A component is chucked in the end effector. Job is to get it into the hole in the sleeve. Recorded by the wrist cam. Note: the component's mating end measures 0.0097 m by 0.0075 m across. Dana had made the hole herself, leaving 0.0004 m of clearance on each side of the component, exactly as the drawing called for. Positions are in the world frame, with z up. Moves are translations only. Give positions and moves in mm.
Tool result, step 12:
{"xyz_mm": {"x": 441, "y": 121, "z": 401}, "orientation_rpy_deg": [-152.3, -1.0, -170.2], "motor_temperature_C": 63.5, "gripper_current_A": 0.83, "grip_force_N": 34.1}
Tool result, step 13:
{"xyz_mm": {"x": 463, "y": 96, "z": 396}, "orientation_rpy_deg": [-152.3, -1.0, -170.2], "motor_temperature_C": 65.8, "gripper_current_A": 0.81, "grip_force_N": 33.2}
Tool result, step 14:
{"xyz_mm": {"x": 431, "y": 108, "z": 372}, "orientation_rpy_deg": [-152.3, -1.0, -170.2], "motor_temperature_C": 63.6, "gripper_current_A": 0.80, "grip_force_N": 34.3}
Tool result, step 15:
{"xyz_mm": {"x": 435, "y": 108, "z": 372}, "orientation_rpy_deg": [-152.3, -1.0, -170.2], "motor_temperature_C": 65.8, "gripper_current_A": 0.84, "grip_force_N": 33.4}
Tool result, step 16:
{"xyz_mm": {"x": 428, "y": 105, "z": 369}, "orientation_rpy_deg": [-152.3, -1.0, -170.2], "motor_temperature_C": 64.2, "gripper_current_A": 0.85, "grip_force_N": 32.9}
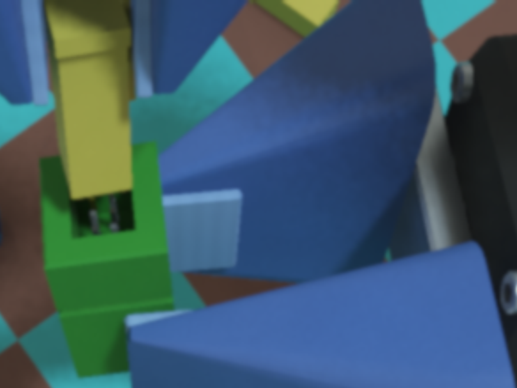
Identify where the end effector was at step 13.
{"x": 463, "y": 96, "z": 396}

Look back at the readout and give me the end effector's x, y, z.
{"x": 428, "y": 105, "z": 369}
